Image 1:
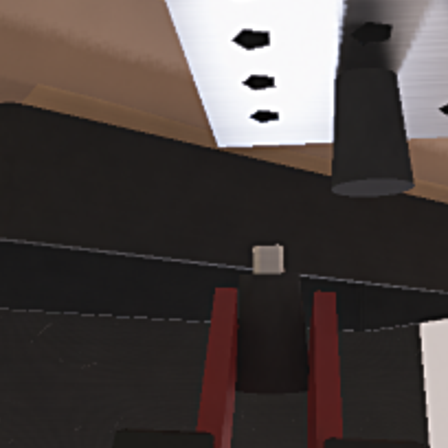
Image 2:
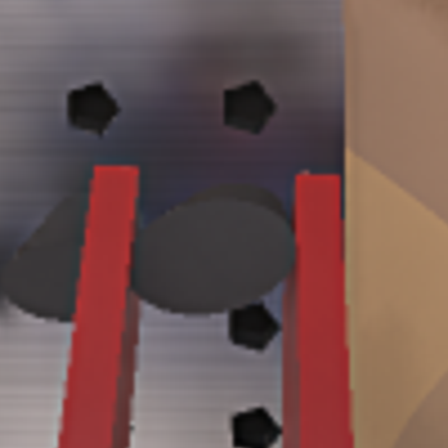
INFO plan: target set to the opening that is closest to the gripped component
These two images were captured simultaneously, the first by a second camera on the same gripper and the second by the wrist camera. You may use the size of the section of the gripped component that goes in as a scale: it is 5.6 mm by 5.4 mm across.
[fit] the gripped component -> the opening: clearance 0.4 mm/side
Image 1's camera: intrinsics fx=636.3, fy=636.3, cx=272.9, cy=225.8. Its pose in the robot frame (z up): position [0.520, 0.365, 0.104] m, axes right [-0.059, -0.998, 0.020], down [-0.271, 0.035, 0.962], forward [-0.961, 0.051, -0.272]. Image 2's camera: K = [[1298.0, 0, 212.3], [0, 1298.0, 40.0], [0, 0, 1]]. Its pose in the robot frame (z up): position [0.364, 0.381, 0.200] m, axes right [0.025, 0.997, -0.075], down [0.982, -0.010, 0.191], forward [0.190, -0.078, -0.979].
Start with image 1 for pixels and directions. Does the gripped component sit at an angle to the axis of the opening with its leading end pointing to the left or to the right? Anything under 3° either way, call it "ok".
ok
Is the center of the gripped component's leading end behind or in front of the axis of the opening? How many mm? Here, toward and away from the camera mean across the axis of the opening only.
in front, 4 mm
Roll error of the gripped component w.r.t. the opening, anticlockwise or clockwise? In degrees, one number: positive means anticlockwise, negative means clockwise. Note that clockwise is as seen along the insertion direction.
11.1
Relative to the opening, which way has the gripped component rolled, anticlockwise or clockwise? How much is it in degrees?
anticlockwise, 11.1°
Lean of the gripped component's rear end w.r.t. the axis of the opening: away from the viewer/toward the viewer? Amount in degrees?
away, 11.1°
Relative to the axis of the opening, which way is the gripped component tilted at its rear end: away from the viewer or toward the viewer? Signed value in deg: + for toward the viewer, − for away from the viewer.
-11.1
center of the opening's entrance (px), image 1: (265, 116)
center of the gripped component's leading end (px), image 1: (268, 246)
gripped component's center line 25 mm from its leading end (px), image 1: (272, 383)
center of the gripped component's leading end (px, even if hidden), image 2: (231, 214)
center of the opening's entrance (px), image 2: (248, 107)
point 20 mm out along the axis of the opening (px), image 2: (239, 153)
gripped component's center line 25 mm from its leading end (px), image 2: (211, 255)
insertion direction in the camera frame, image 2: [0.07, -0.19, 0.98]
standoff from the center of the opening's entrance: 28 mm
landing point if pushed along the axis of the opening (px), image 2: (245, 140)
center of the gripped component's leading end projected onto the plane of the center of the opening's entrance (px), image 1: (265, 107)
